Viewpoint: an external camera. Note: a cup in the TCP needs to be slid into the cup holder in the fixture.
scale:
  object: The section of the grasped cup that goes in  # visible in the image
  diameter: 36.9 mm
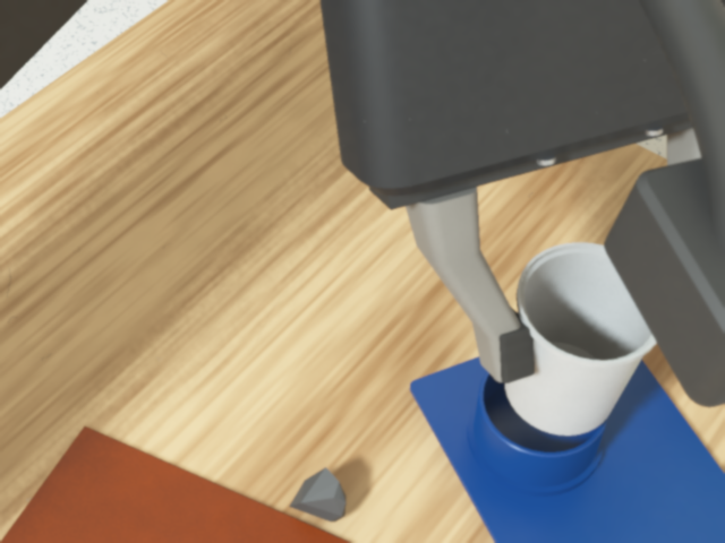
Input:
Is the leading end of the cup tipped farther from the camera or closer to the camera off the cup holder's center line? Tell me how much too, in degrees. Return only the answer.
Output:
Farther, 1°
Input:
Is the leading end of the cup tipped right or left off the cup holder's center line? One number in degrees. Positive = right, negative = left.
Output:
-3
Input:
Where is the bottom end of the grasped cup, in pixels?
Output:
(559, 387)
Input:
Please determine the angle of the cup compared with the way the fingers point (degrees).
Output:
26°
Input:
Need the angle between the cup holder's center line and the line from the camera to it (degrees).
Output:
34°
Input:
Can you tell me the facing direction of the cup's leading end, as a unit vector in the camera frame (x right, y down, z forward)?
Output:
[-0.06, 0.61, 0.79]
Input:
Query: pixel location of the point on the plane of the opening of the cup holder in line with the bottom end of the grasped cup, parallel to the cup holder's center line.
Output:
(555, 403)
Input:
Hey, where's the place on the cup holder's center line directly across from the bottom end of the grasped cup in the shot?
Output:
(548, 382)
